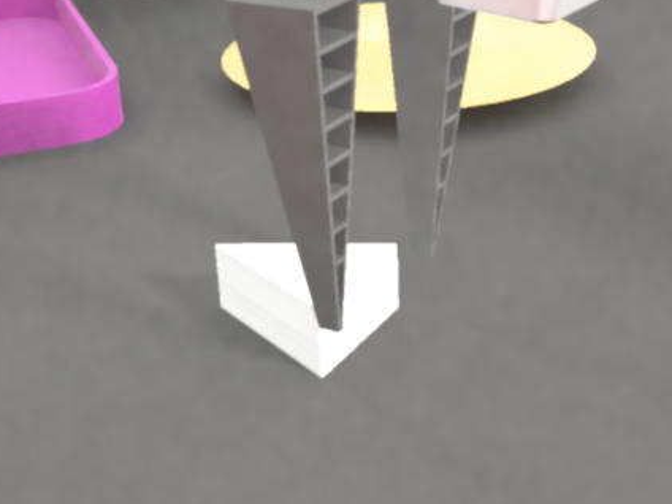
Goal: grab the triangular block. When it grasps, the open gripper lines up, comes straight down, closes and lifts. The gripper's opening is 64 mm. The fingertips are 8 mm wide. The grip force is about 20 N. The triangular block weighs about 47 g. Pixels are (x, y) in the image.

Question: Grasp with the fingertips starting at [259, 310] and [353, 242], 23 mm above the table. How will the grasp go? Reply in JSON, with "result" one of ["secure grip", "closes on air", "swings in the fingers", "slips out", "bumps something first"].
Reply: {"result": "secure grip"}
